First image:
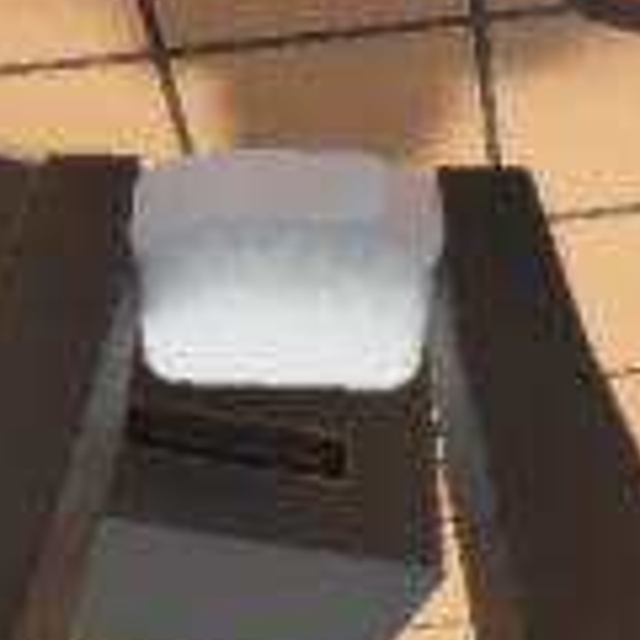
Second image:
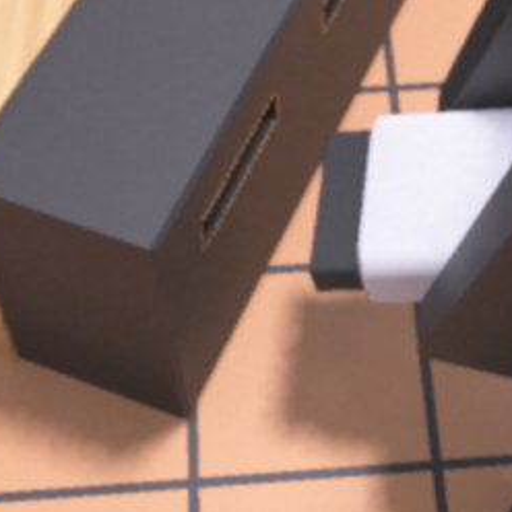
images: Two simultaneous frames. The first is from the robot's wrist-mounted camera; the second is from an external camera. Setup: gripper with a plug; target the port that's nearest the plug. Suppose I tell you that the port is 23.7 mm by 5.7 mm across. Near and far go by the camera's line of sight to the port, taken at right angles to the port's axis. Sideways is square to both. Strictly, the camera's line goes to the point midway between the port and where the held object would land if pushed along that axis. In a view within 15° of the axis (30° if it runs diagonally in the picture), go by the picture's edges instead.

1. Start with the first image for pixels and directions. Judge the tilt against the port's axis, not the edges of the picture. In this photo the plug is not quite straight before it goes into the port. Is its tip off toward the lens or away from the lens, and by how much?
Away from the lens, 17.7°

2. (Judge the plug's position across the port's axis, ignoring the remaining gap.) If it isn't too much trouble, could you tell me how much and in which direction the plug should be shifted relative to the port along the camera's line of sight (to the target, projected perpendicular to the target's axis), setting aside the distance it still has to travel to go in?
2.0 mm toward the camera

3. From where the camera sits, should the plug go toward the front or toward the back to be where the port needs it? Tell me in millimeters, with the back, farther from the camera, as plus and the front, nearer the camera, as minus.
-2.0 mm

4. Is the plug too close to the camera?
No.

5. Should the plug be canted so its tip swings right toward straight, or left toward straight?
Left

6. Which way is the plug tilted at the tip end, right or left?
Right
